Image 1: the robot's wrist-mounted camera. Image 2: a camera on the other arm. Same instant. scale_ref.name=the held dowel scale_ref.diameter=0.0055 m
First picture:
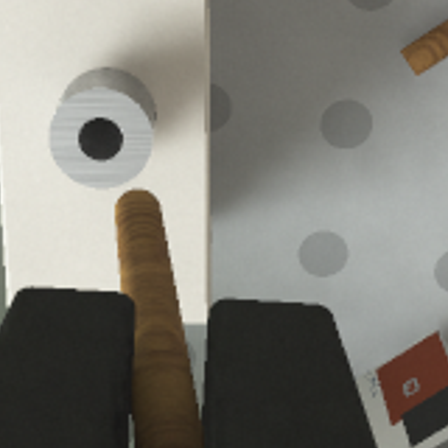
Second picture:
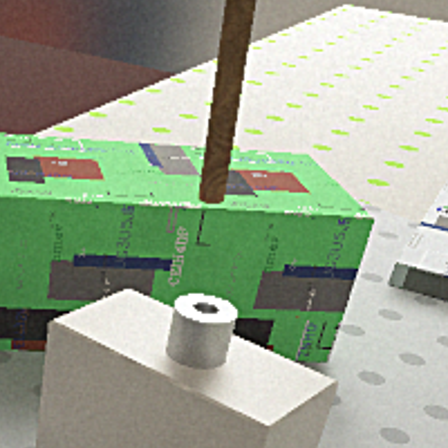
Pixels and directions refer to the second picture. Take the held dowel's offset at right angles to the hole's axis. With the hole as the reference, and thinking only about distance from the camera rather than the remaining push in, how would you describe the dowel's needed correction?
Further from the camera
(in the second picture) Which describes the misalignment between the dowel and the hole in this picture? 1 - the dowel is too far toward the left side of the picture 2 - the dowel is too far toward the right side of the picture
1
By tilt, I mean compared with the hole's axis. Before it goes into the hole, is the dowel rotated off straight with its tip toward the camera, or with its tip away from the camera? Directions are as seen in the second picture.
It's rotated with its tip away from the camera.
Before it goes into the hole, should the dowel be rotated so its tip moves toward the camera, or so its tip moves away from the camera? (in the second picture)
It should be rotated so its tip moves toward the camera.
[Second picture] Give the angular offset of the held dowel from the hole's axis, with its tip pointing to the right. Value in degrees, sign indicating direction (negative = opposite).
3
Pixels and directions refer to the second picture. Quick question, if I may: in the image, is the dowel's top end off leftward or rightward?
It is off 3° leftward.
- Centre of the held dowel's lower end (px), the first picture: [137, 210]
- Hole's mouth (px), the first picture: [100, 139]
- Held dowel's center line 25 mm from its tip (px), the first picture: [149, 299]
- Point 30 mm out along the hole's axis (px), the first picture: [79, 215]
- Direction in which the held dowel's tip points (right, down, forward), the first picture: [-0.01, -0.34, 0.94]
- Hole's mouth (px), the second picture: [205, 308]
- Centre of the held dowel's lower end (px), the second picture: [211, 198]
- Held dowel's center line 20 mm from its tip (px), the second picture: [226, 98]
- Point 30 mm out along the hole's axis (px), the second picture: [235, 176]
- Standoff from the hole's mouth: 26.3 mm
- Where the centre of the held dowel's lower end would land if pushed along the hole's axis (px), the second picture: [186, 314]
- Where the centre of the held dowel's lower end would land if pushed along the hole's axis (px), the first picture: [147, 144]
